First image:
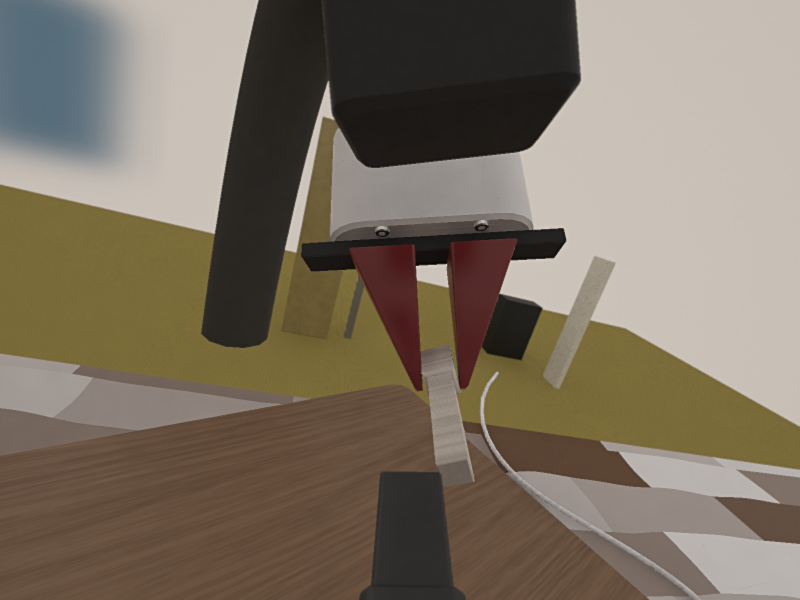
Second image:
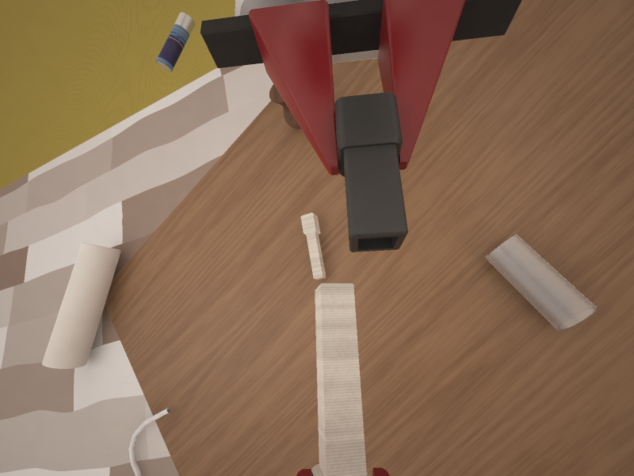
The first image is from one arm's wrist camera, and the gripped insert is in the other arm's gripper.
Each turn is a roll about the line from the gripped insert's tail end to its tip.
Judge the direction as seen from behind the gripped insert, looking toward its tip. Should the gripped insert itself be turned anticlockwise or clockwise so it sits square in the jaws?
anticlockwise
